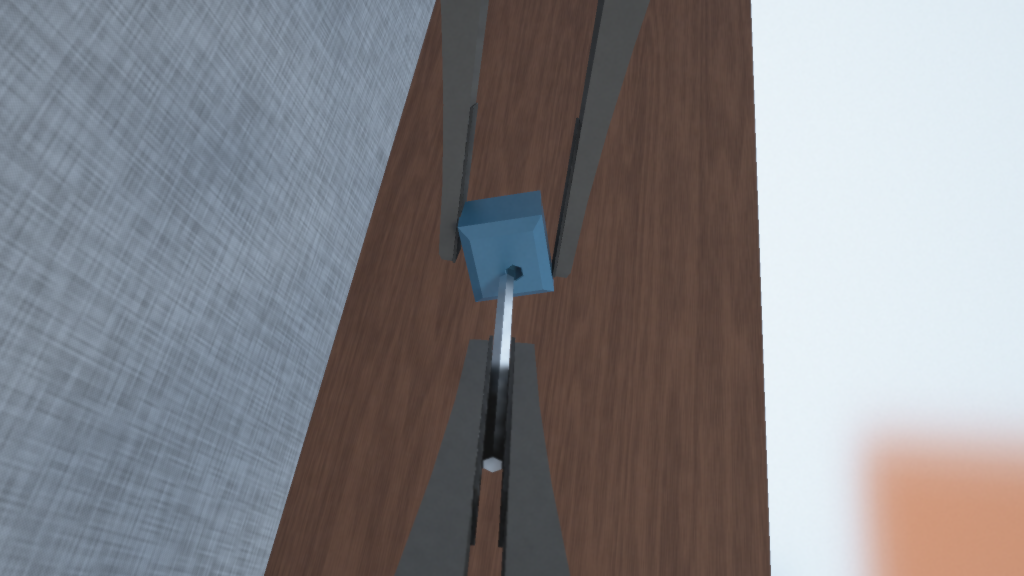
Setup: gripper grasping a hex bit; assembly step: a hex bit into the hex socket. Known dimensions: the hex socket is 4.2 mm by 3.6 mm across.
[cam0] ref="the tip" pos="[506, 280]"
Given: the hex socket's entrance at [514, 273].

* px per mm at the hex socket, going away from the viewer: 3.7
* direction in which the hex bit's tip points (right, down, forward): [0.03, -0.51, 0.86]
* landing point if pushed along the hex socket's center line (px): [506, 276]

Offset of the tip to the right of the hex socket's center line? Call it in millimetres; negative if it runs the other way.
-1.7

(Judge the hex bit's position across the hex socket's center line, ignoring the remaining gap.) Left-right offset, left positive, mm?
1.7 mm

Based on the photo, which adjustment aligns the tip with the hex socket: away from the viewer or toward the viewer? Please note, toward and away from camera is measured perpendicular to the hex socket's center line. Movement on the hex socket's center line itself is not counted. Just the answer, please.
toward

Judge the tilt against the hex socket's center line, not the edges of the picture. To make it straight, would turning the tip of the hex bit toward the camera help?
Yes

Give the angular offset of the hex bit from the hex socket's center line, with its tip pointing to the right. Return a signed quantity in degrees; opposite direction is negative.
1

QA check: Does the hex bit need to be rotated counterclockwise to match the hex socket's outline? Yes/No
Yes
